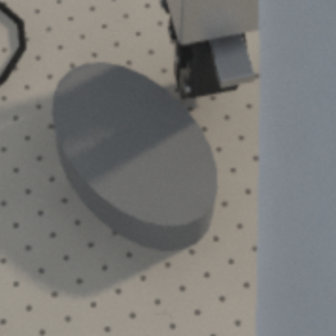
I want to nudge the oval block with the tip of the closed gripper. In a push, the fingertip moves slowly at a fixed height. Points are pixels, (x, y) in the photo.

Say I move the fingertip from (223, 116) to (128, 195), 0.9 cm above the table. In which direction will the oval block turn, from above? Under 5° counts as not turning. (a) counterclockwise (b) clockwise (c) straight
b
